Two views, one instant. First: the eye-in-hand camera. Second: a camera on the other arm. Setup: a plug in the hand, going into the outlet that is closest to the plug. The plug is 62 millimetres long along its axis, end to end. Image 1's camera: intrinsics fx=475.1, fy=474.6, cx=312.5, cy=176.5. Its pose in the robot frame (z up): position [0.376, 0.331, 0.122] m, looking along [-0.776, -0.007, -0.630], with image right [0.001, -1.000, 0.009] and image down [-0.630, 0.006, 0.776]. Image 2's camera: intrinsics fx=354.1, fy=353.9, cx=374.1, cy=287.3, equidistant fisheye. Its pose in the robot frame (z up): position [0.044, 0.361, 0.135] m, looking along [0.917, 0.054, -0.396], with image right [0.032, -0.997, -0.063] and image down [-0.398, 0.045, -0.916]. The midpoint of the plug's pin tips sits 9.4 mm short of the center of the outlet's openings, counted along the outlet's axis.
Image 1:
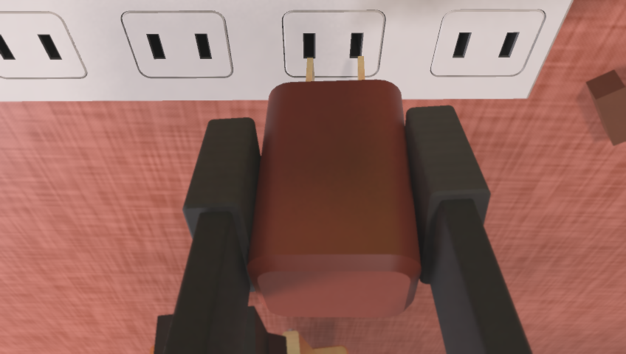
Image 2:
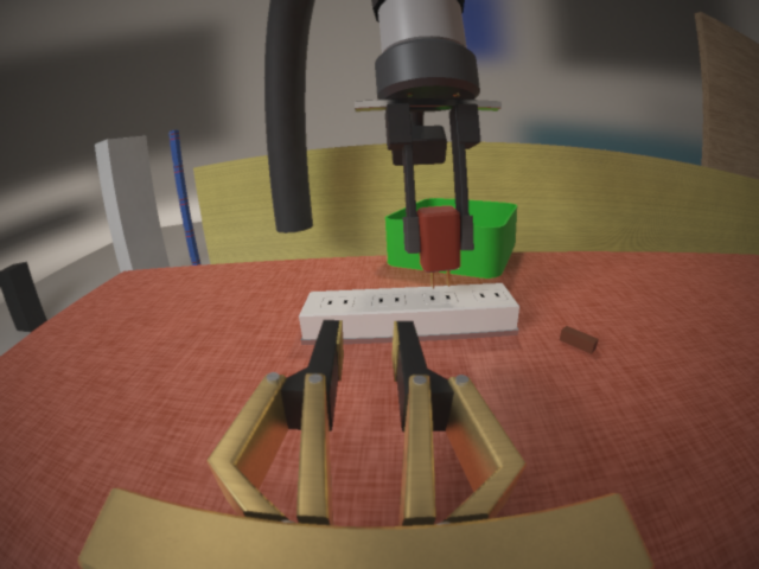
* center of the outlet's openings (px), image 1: (332, 46)
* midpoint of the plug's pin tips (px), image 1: (335, 65)
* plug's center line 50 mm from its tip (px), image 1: (334, 236)
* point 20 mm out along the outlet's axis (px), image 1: (335, 95)
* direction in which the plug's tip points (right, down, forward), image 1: [0.03, -0.80, 0.60]
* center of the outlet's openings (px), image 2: (440, 297)
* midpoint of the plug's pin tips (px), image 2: (440, 286)
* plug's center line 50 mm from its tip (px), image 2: (438, 225)
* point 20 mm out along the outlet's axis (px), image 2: (440, 274)
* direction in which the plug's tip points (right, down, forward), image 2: [0.11, 0.90, 0.43]
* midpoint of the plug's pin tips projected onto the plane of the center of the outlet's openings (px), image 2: (440, 297)
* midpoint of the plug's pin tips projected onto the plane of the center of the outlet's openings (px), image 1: (334, 43)

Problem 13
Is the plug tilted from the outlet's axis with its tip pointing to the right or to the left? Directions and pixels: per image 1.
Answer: right

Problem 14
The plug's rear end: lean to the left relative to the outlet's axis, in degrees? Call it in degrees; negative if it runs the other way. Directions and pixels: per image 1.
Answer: 3

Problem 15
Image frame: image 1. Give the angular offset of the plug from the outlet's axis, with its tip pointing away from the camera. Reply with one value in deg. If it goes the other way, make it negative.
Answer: -2

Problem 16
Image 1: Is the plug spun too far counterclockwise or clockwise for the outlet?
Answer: Counterclockwise

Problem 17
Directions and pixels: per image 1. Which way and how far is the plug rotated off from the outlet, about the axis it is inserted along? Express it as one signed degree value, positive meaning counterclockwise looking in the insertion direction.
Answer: +4°

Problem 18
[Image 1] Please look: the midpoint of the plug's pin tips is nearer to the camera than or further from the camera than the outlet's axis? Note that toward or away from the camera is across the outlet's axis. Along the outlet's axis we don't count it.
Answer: nearer

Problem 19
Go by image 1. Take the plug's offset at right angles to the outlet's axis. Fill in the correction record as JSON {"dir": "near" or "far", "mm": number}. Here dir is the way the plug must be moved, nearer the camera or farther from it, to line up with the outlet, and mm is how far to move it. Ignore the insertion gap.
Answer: {"dir": "far", "mm": 0.7}
